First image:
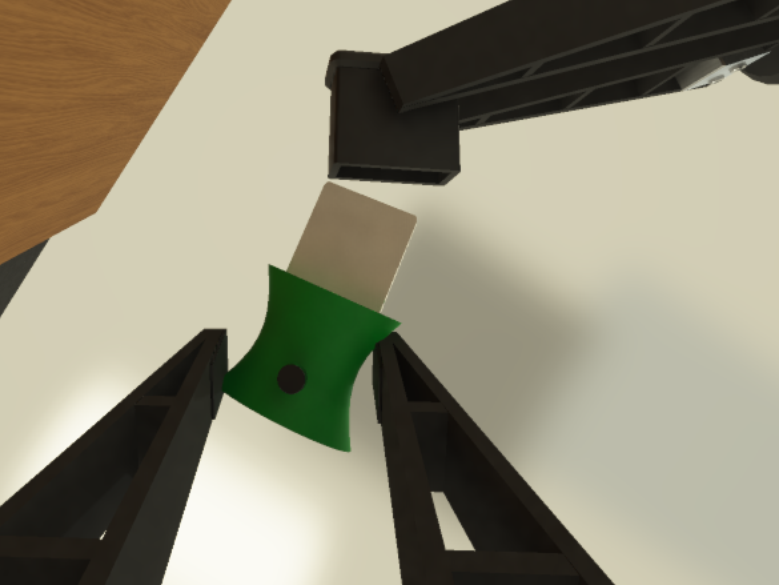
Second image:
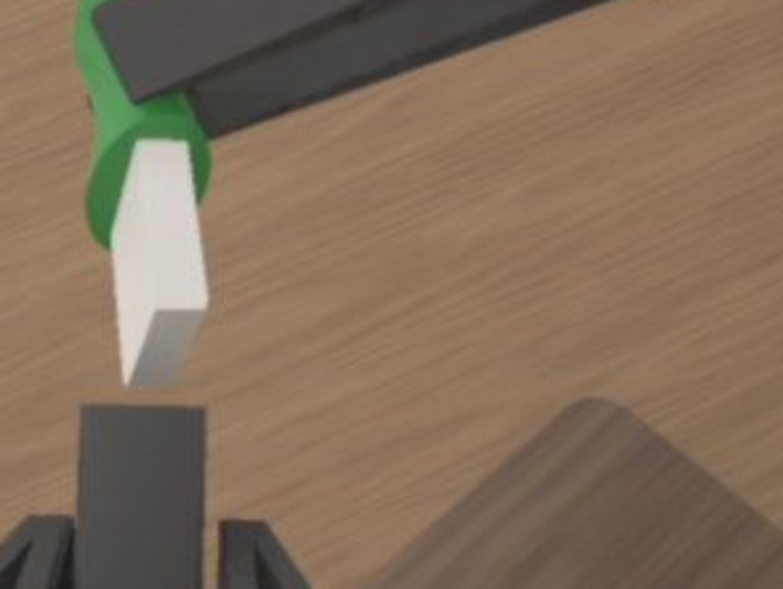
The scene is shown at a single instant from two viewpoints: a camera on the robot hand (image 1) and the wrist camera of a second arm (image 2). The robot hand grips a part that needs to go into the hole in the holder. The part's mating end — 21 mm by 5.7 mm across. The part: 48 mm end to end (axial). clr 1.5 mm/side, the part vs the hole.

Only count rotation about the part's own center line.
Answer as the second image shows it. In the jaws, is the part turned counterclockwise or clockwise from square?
Clockwise
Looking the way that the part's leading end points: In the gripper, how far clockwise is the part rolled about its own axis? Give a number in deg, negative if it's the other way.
-8
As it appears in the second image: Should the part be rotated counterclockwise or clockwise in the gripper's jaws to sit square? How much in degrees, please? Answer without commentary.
Counterclockwise, 8°
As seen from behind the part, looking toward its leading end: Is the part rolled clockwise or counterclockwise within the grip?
Counterclockwise
